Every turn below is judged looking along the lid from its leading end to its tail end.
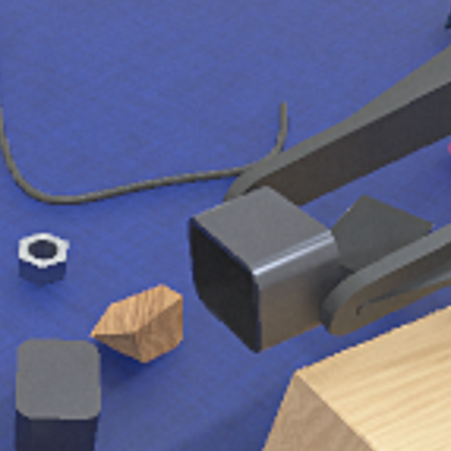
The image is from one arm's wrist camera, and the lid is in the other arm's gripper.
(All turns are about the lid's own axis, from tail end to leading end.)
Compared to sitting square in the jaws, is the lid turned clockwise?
No

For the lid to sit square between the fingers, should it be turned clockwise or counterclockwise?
Clockwise
